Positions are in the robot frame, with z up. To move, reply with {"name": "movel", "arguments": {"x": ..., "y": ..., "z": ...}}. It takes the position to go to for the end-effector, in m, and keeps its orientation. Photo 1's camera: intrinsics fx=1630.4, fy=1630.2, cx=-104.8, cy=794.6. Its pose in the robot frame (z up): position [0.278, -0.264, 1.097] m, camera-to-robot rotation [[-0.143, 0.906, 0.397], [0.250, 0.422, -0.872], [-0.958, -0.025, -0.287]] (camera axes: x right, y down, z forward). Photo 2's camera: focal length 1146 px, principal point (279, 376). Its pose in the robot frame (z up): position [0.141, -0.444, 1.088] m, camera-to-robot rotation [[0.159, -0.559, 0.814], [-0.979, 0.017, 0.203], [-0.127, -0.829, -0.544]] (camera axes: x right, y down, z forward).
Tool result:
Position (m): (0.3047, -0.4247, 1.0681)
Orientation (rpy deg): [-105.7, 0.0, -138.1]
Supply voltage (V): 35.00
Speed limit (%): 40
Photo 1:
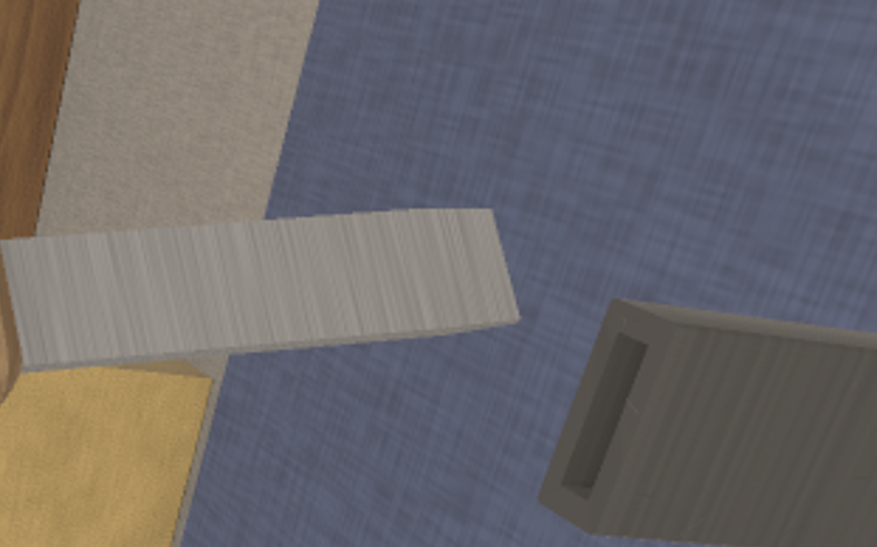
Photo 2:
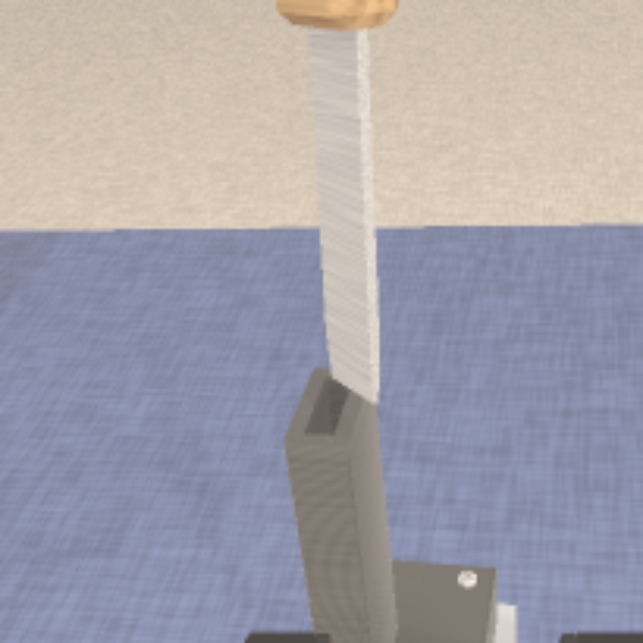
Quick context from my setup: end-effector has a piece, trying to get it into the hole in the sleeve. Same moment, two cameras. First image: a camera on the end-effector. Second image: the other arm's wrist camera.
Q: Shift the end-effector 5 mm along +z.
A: {"name": "movel", "arguments": {"x": 0.3047, "y": -0.4247, "z": 1.0731}}

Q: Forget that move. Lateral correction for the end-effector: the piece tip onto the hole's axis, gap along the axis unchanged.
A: {"name": "movel", "arguments": {"x": 0.3179, "y": -0.4178, "z": 1.0681}}
